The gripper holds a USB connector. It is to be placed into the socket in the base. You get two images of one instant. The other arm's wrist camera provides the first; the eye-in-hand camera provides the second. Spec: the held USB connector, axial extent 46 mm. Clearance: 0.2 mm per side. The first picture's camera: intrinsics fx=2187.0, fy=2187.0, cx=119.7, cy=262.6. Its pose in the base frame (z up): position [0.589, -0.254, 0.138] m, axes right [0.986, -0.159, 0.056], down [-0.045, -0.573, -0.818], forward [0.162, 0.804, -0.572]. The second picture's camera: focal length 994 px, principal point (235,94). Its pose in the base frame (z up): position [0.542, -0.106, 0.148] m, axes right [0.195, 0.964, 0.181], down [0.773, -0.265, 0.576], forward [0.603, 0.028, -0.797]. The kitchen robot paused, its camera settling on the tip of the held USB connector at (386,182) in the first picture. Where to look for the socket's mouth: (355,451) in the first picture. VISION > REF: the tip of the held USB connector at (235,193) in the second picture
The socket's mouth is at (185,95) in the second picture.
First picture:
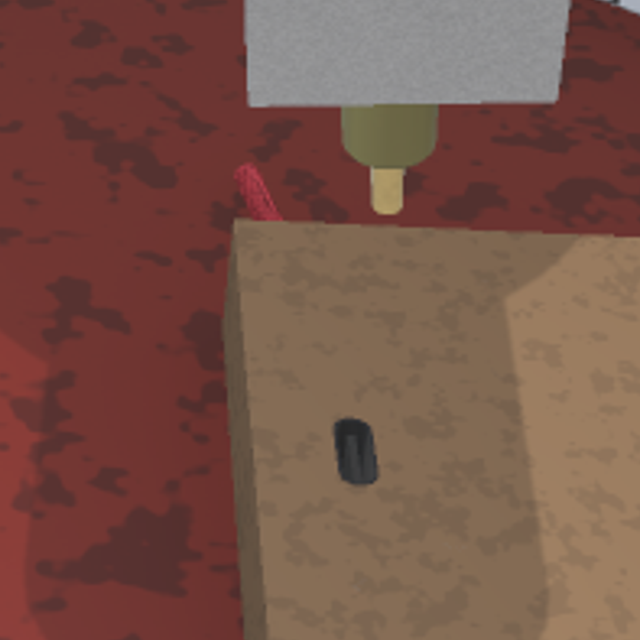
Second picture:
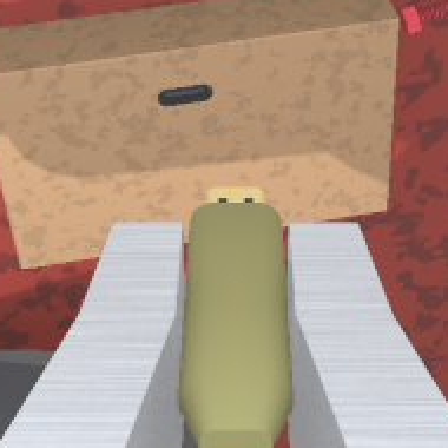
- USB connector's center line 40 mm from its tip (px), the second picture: (235,401)
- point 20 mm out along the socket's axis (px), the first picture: (383,268)
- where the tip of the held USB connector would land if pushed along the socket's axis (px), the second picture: (207,91)

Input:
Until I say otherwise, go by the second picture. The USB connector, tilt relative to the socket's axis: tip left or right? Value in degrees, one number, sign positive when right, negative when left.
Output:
9

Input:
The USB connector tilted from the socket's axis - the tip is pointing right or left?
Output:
right
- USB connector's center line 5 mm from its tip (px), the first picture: (387,137)
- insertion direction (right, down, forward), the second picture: [-0.18, -0.58, 0.80]

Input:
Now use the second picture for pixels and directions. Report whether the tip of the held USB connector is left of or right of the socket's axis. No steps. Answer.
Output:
right

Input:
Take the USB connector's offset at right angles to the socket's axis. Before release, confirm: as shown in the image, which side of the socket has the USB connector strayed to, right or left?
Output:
Right

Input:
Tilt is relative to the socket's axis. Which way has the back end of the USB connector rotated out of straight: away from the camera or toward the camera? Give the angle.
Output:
Toward the camera, 8°

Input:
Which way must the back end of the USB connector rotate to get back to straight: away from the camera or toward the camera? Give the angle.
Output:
Away from the camera, 8°
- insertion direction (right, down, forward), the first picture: [-0.06, 0.82, 0.57]
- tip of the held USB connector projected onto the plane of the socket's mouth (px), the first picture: (349,424)
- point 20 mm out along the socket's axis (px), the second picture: (203,171)

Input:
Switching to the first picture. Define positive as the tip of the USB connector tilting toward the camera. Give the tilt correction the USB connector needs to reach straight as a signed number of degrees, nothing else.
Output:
11

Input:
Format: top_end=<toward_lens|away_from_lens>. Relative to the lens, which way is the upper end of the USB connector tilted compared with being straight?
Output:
top_end=toward_lens
